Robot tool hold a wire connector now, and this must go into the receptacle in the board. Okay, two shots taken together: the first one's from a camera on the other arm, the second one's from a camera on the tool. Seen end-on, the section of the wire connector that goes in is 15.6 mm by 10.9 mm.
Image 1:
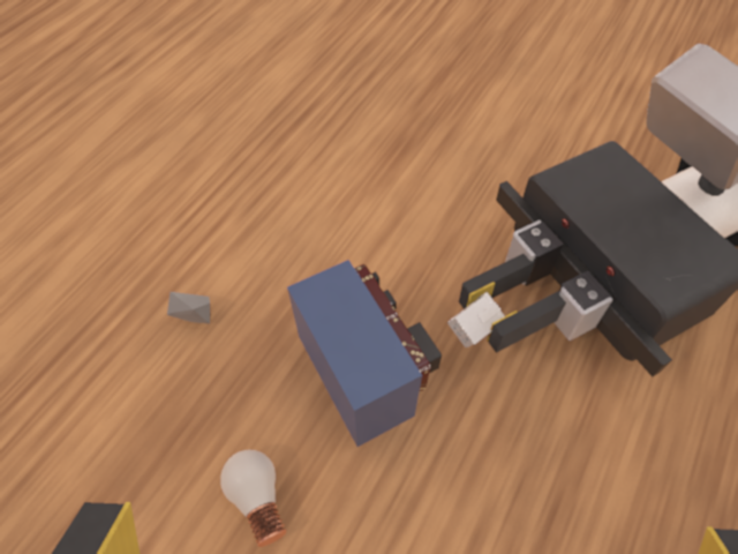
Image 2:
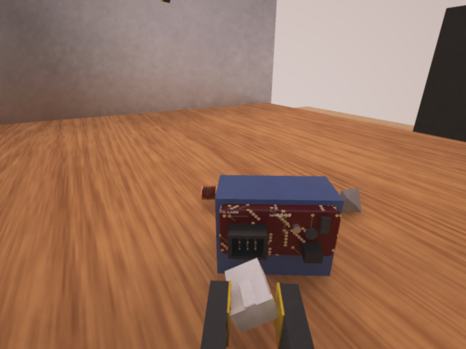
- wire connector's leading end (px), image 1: (460, 333)
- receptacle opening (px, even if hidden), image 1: (429, 345)
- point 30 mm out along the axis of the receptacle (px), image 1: (481, 318)
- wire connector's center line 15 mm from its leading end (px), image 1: (481, 316)
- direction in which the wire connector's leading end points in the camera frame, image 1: [-0.78, 0.52, -0.36]
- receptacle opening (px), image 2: (247, 247)
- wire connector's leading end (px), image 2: (244, 272)
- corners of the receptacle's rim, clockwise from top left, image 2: (231, 238), (264, 238), (263, 257), (231, 256)
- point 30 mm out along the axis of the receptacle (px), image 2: (249, 295)
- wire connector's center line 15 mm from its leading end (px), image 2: (252, 300)
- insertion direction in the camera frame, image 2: [0.03, -0.39, 0.92]
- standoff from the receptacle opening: 16.7 mm
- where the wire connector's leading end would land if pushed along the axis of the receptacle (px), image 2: (244, 248)
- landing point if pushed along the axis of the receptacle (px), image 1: (431, 348)
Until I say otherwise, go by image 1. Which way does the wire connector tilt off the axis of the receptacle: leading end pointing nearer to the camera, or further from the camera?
nearer
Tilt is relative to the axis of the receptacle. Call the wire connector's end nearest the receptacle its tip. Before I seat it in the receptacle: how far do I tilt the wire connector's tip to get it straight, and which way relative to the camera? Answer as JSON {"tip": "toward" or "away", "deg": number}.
{"tip": "away", "deg": 5.1}
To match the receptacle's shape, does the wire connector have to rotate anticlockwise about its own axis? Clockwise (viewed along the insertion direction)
no
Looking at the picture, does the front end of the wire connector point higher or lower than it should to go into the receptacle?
lower
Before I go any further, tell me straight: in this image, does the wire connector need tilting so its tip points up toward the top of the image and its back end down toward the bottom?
Yes
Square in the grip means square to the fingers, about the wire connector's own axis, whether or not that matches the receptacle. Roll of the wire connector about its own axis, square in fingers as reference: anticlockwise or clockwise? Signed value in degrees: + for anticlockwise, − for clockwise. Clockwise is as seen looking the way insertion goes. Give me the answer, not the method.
22.7
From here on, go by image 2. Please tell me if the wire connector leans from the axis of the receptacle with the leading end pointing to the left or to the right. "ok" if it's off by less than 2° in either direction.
left
